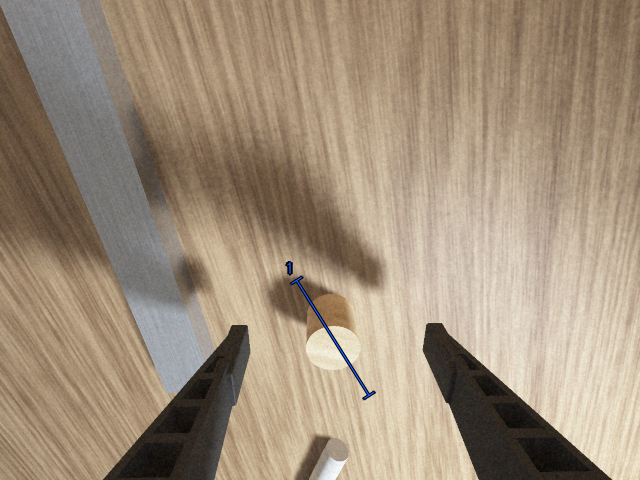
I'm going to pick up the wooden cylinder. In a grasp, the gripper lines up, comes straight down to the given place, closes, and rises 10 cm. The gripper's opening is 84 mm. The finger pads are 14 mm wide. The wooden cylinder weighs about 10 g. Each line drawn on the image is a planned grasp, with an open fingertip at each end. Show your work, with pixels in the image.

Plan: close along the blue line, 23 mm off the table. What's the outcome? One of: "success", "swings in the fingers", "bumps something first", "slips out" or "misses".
Open fingertips: (296, 280) and (369, 395)
Way in: clear.
The fingers overlap it by 6 mm from their tips.
Width at the pads: 26 mm
Once gripped, the pads press on it head-on.
Weight: about 10 g
Center of mass: (331, 330), 1 mm horizontally from the middle of where it's gripped
The pads can hold that.
Answer: success
